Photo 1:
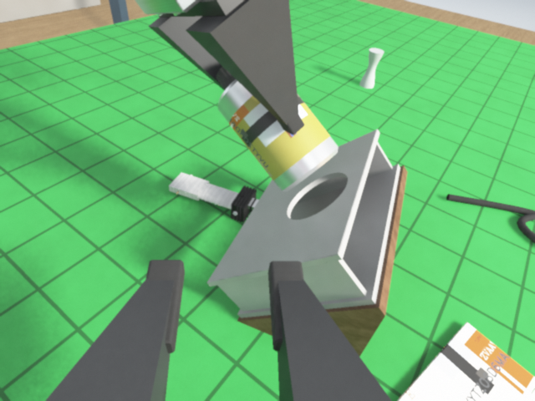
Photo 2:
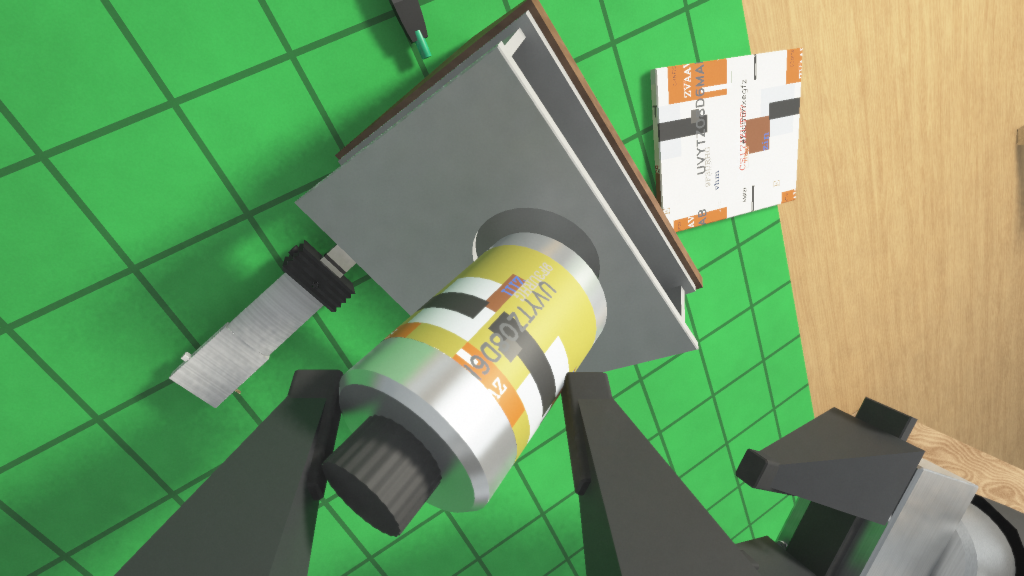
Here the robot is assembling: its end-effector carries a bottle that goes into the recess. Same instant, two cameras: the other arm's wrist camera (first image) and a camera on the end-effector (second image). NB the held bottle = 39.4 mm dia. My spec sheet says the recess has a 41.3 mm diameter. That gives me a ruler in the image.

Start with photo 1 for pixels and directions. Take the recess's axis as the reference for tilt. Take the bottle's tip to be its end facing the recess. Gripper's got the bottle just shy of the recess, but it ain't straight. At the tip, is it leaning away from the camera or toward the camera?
Toward
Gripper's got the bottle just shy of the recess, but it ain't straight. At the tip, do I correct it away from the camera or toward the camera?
Away
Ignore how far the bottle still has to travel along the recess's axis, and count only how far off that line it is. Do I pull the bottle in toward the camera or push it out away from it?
Push it out away from the camera, 4.8 mm.
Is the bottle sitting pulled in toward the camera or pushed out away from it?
Pulled in toward the camera, 4.8 mm.
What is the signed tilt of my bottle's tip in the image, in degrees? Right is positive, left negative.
2°
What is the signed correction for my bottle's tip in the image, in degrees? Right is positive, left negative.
-2°
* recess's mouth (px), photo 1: (316, 195)
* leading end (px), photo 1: (311, 171)
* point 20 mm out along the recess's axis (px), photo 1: (297, 169)
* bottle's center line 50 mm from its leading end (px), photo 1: (255, 100)
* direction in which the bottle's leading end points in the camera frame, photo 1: [0.62, 0.79, 0.03]
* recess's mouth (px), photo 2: (534, 263)
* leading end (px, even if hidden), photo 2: (545, 290)
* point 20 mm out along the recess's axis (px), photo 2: (520, 306)
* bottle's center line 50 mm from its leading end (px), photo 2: (436, 413)
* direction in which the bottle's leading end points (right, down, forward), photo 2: [0.52, -0.53, 0.67]
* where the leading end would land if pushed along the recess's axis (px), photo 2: (554, 257)
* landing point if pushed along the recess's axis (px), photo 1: (326, 192)
